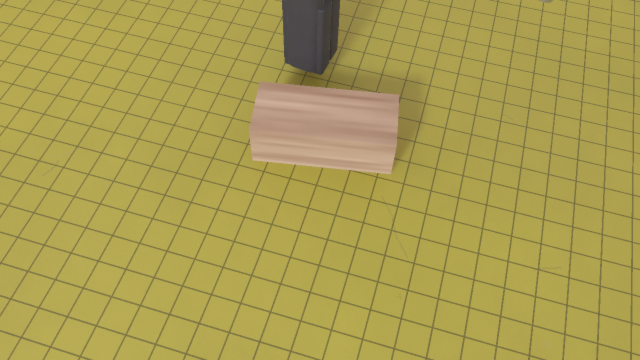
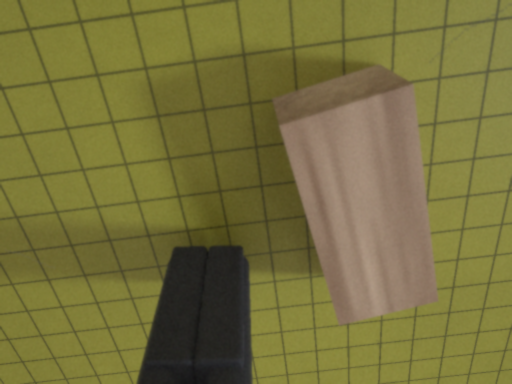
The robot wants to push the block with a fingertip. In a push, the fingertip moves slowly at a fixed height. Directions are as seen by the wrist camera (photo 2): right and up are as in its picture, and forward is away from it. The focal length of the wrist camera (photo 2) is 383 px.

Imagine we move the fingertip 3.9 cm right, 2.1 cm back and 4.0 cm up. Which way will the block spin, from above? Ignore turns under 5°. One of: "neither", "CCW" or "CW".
CW

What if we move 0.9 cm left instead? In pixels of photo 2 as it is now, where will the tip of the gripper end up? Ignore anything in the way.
[176, 272]
